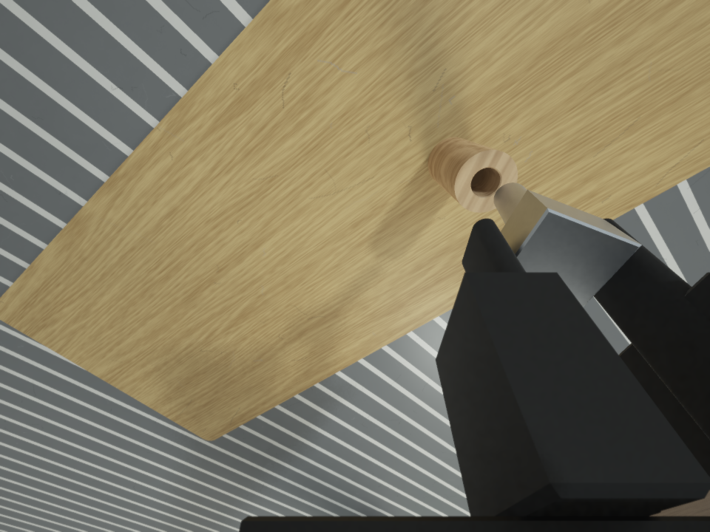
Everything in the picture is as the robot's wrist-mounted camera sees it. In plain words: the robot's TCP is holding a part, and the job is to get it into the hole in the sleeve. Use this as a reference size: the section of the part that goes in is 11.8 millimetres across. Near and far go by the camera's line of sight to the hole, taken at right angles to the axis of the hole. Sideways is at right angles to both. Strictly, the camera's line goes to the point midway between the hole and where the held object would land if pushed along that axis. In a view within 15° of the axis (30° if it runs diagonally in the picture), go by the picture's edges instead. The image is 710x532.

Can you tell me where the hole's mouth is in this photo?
(485, 182)

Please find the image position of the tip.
(509, 197)

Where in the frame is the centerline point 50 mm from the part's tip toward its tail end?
(549, 248)

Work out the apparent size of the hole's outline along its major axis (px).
32 px

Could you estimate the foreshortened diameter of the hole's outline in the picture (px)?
26 px

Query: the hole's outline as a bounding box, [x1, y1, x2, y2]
[471, 167, 500, 197]

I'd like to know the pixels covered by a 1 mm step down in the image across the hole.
2.6

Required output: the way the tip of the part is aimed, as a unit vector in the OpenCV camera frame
[0.26, -0.45, 0.86]

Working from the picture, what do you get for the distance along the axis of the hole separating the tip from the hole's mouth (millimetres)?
16.3 mm

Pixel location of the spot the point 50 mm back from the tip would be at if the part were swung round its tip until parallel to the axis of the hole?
(606, 255)

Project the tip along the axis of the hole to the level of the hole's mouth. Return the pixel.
(492, 187)

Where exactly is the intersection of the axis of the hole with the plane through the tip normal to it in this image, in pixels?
(502, 192)

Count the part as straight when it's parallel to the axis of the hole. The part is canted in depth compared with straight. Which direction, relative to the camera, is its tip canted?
Away from the camera

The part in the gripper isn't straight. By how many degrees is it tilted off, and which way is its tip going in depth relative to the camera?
14°, tip away from the camera

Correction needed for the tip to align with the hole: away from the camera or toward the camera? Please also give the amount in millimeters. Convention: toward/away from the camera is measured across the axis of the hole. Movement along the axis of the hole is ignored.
Toward, 3.8 mm

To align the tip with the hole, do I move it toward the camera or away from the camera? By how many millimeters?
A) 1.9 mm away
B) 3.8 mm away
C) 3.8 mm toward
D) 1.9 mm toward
C
